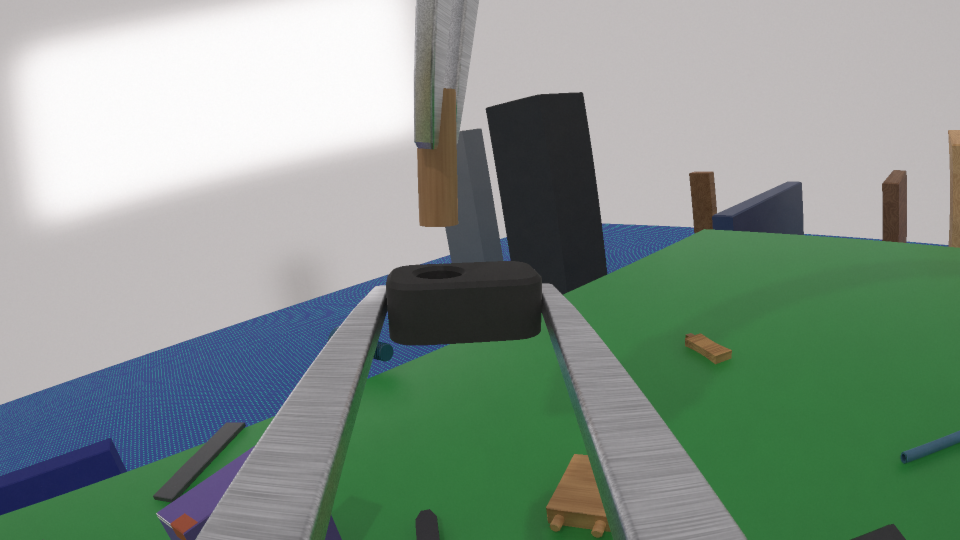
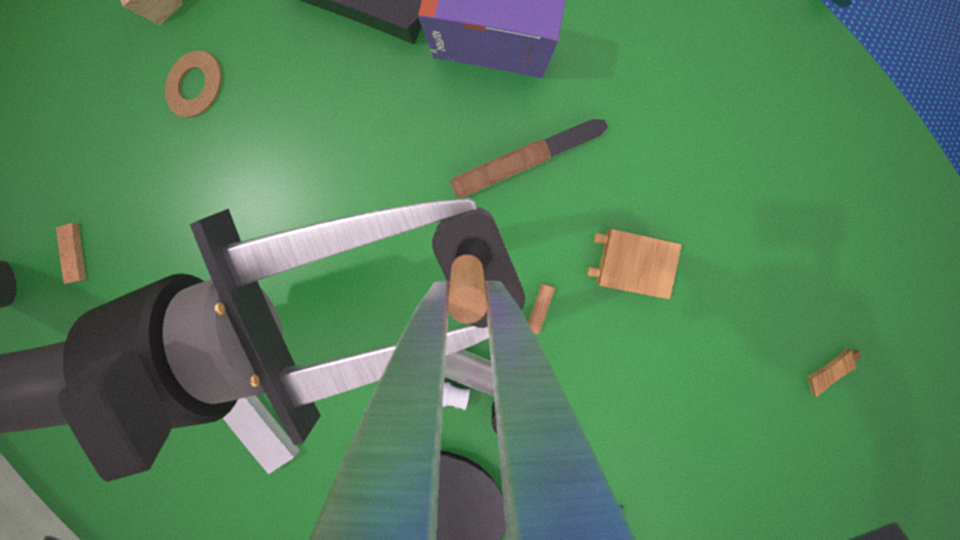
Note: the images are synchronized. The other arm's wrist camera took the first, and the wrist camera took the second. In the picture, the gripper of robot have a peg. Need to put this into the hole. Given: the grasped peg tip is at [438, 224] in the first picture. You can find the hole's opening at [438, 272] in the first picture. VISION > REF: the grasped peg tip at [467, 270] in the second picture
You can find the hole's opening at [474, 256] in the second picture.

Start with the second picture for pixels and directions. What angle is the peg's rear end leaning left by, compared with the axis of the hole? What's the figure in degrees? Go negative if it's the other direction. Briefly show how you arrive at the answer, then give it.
Tip at [467, 270]
30 mm back along its center line: [467, 299]
If it were straight, that would be at [467, 299]
The difference has a component of 0.0 px left
At about 3.75 px/mm, that's 0.0 / 3.75 = 0.0 mm
Its rear end leans asin(0.0 / 30) = 0° that way
=> 0
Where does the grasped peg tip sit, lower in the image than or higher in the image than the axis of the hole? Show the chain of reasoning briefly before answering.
Tip at [467, 270], hole at [474, 256]
Gap along the axis ≈ 13.5 mm
Pushed straight in, it lands at [466, 259]
Its miss has a component of 3.8 px down in the image
Scale that way ≈ 2.77 px/mm
Offset = 3.8 / 2.77 = 1.4 mm
=> Lower
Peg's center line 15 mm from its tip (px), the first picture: [437, 166]
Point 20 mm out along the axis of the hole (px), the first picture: [436, 198]
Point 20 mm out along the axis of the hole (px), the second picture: [475, 271]
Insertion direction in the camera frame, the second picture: [-0.03, -0.26, 0.96]
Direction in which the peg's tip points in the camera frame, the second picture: [-0.03, -0.26, 0.96]
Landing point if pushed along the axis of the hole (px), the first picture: [440, 274]
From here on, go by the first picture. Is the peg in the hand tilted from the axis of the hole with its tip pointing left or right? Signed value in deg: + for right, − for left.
0
